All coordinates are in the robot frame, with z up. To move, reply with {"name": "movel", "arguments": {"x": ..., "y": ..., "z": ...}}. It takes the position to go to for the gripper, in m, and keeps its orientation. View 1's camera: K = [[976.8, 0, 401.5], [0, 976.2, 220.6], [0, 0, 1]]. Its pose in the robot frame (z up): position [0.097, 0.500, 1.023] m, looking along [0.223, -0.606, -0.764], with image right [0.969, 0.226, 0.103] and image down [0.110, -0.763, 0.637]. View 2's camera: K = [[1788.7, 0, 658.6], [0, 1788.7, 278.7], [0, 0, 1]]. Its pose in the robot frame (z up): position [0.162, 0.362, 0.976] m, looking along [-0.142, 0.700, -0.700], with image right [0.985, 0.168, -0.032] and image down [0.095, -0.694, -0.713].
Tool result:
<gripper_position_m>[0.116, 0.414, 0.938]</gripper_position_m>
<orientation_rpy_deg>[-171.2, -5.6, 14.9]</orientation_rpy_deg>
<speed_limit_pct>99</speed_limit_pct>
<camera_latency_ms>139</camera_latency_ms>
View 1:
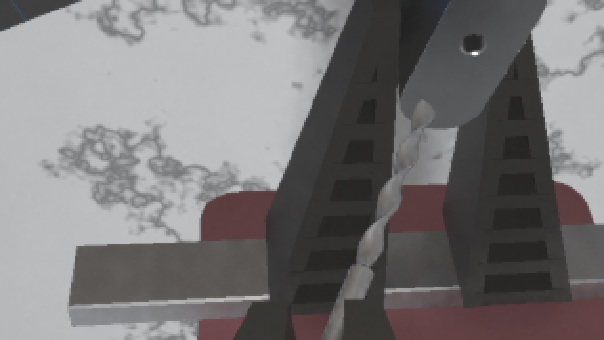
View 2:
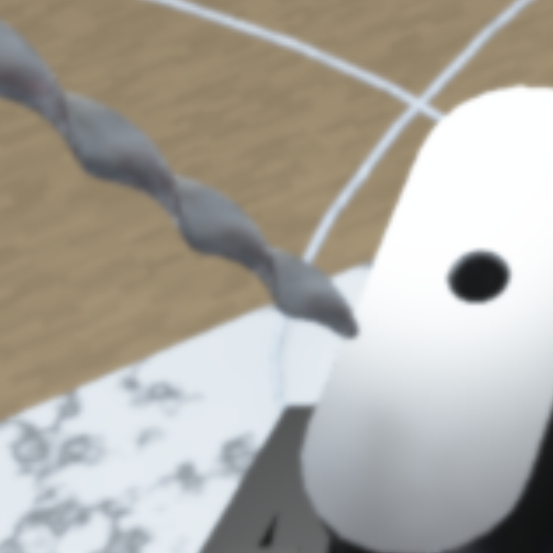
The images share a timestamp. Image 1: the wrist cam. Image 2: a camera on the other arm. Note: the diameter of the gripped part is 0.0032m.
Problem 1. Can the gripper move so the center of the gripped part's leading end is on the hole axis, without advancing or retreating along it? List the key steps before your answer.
Now at [0.116, 0.414, 0.938]
Move by [0.005, 0.007, 0.002]
x: 0.116 + 0.005 = 0.121
y: 0.414 + 0.007 = 0.421
z: 0.938 + 0.002 = 0.940
Final answer: {"name": "movel", "arguments": {"x": 0.121, "y": 0.421, "z": 0.940}}
